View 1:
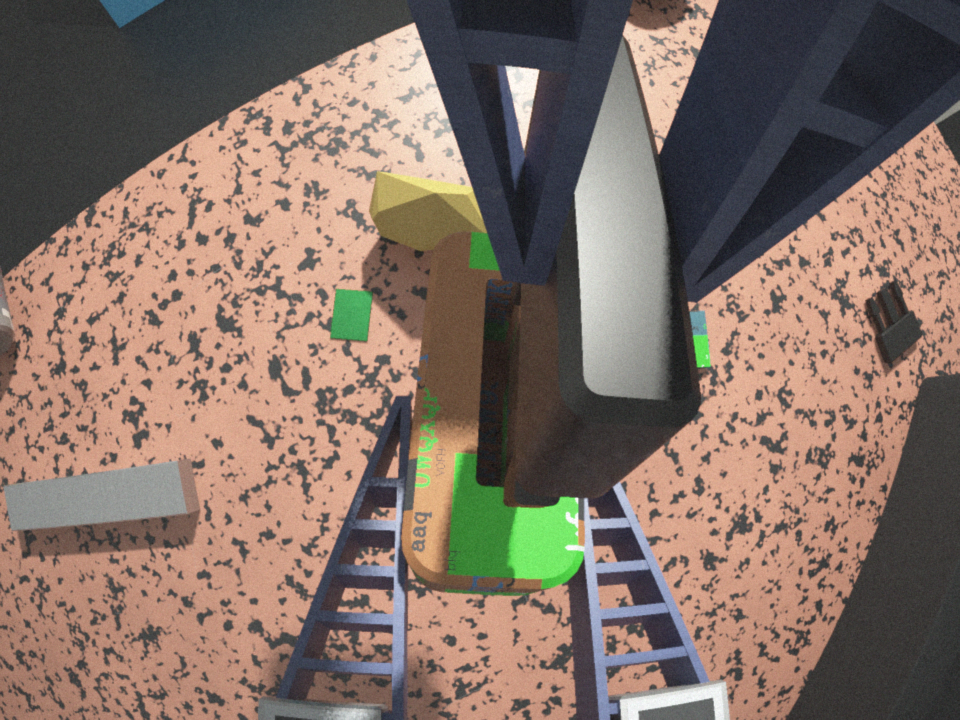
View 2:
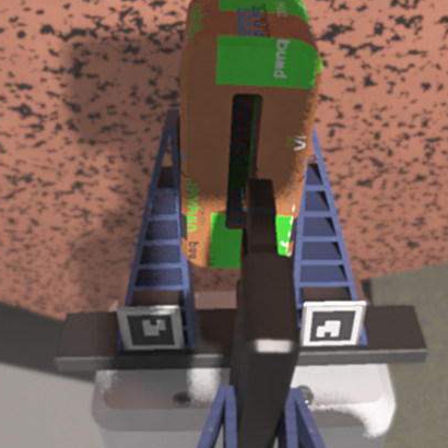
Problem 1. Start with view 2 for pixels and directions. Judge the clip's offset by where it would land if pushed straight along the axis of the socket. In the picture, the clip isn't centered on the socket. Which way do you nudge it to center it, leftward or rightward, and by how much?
Leftward, 1.5 mm
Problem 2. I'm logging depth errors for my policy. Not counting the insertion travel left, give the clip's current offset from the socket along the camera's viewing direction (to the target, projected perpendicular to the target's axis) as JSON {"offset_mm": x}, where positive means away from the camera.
{"offset_mm": 7.8}
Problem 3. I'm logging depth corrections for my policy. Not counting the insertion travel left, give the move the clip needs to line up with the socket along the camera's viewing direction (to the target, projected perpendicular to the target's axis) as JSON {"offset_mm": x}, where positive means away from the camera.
{"offset_mm": -7.8}
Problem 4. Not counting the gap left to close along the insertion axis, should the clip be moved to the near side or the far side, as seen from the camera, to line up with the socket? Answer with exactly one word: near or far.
near
